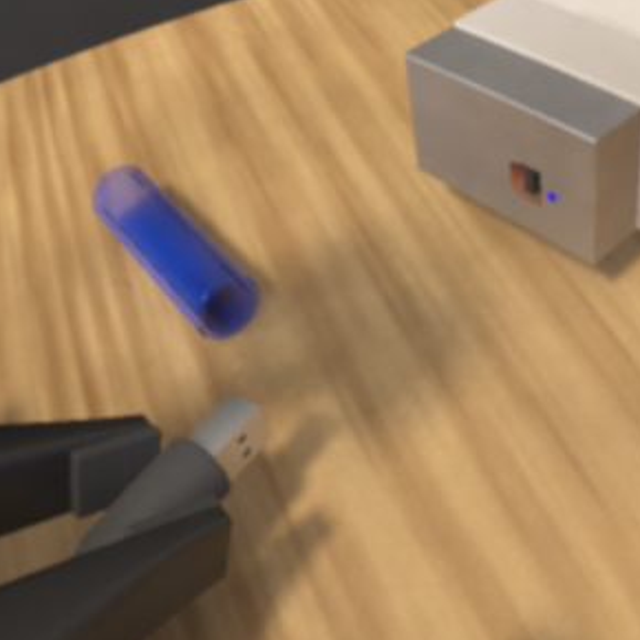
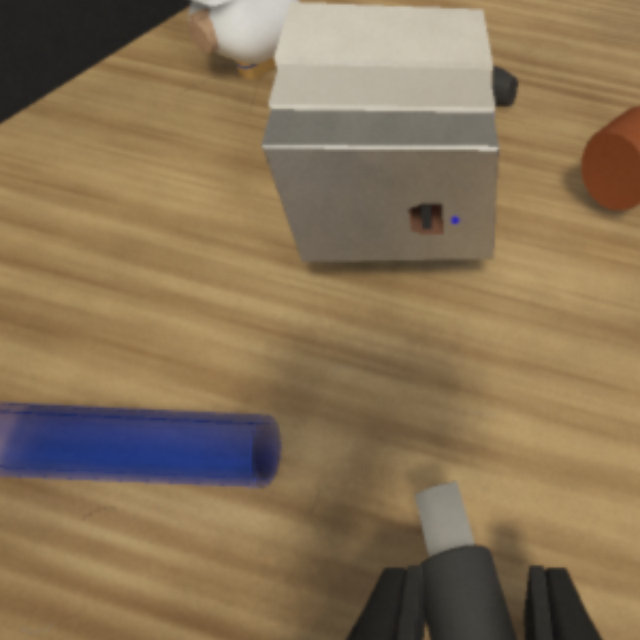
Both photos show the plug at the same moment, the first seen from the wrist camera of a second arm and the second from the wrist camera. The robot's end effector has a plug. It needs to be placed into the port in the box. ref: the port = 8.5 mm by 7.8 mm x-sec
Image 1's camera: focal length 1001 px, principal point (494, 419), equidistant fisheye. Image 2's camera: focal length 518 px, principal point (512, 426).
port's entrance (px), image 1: (525, 182)
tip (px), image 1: (249, 413)
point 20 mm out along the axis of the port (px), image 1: (452, 235)
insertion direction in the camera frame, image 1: [0.68, -0.60, 0.43]
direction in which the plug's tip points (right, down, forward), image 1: [0.52, -0.68, 0.52]
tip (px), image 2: (436, 495)
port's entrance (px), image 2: (426, 219)
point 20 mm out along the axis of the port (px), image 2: (428, 278)
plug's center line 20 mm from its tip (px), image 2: (465, 608)
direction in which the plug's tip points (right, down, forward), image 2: [-0.30, -0.81, 0.50]
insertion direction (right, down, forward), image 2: [-0.11, -0.85, 0.52]
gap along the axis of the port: 68.7 mm
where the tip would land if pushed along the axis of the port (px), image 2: (428, 237)
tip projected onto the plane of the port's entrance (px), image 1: (526, 202)

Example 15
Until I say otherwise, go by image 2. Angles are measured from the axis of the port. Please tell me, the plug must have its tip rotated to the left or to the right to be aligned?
To the right.

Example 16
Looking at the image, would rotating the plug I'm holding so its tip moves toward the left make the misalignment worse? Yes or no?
Yes

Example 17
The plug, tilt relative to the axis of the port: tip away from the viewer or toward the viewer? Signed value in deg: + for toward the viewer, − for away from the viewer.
-1

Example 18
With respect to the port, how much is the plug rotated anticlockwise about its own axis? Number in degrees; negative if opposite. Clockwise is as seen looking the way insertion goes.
0

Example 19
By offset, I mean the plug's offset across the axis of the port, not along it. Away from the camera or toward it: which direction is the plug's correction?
Toward the camera.

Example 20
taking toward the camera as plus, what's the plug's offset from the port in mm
-4.9 mm

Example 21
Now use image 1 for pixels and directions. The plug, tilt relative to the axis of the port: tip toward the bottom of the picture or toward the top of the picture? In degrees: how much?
up, 8 degrees

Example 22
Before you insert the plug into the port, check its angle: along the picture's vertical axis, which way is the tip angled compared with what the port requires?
Up
